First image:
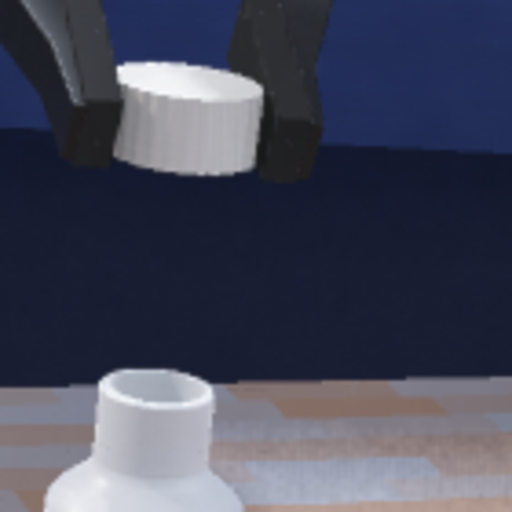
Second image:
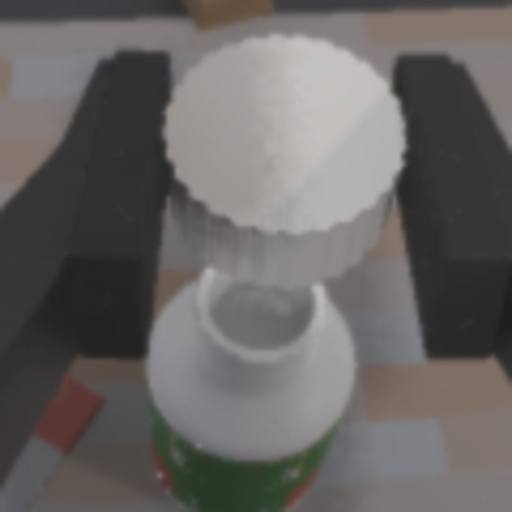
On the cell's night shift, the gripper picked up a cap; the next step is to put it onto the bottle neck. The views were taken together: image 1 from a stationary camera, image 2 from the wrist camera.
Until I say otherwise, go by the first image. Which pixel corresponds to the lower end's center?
[178, 154]

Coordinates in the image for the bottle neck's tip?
[157, 387]

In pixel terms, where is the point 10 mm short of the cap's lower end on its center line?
[184, 102]

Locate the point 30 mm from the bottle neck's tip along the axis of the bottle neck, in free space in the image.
[173, 237]

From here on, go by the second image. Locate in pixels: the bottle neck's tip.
[261, 301]

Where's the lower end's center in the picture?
[279, 189]

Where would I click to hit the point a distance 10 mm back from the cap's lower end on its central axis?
[283, 146]

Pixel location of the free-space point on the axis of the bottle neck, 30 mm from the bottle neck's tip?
[275, 209]

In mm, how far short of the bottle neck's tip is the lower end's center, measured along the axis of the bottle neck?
45 mm

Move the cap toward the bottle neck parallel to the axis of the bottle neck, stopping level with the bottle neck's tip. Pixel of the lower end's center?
[256, 332]

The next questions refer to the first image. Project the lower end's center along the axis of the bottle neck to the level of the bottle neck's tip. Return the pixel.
[155, 377]

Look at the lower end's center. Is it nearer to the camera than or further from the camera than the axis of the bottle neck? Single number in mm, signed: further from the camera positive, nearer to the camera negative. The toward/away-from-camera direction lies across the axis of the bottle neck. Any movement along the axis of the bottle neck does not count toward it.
+6
